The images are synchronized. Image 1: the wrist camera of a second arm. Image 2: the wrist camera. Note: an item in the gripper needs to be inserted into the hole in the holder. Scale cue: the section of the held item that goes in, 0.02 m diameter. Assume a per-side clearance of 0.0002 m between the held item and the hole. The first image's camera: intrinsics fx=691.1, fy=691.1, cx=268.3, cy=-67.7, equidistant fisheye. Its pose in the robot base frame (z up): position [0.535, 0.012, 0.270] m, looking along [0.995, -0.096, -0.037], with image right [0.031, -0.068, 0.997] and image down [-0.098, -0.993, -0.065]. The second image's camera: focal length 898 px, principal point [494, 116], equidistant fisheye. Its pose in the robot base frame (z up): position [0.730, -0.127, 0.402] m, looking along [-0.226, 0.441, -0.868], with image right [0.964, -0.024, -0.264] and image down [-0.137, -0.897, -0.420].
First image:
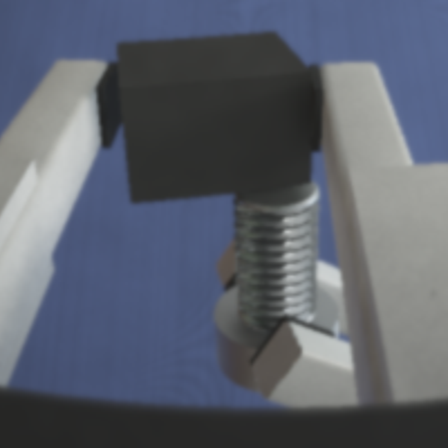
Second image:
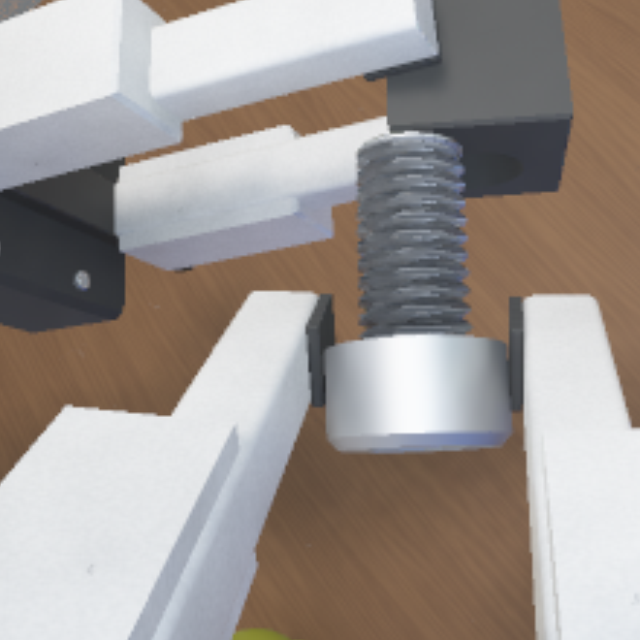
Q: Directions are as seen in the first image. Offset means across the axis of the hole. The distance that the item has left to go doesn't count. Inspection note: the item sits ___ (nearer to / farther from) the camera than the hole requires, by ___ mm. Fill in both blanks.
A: Nearer to, 8 mm
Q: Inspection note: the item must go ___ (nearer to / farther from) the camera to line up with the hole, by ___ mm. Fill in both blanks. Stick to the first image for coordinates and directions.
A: Farther from, 8 mm
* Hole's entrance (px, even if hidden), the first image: [198, 169]
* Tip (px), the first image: [276, 187]
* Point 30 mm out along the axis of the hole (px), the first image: [205, 270]
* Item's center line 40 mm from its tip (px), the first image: [276, 322]
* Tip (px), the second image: [409, 150]
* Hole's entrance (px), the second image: [472, 171]
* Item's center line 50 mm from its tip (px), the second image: [419, 429]
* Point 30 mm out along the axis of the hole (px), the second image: [483, 320]
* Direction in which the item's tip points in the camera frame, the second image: [-0.06, -0.92, 0.39]
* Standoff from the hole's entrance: 1 mm
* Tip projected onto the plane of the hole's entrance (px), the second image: [409, 145]
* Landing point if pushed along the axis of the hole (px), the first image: [275, 183]
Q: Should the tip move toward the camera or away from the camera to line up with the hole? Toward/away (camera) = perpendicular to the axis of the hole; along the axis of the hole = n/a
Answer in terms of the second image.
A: Away
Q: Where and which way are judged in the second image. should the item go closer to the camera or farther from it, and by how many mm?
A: farther from the camera, 16 mm
